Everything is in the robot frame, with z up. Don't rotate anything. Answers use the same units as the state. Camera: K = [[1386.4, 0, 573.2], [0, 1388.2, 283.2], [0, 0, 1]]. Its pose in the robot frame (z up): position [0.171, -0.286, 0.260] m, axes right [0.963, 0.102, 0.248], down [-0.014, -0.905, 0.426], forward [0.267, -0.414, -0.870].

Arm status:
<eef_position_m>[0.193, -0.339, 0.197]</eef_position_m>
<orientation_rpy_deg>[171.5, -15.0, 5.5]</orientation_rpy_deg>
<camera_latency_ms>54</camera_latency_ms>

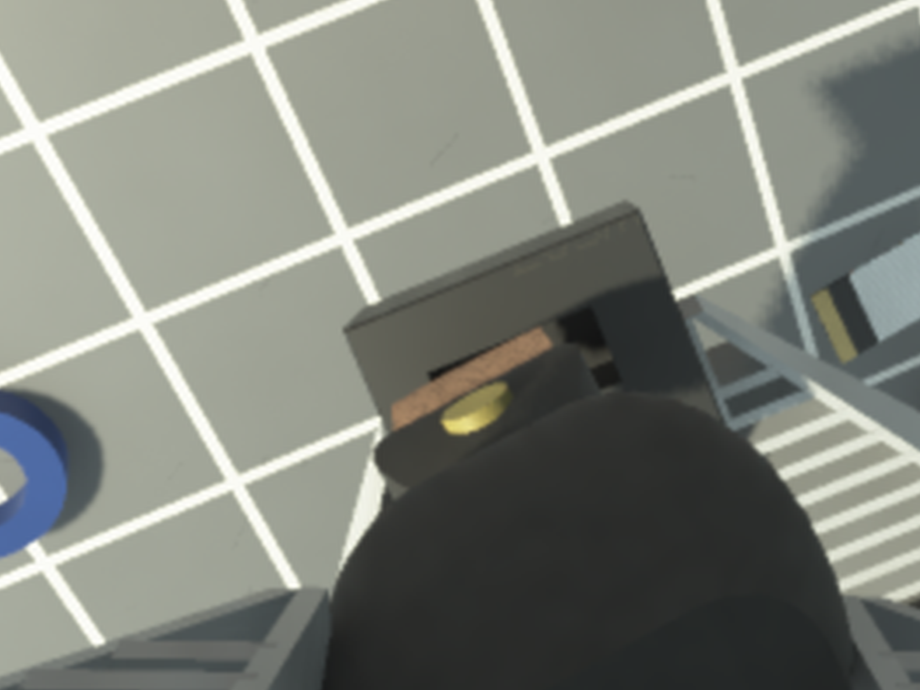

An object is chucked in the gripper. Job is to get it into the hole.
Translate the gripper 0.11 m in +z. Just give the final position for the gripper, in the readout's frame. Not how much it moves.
[0.193, -0.339, 0.307]
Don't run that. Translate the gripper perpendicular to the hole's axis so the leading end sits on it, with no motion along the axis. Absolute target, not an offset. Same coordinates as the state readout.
[0.198, -0.339, 0.198]
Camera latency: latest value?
54 ms
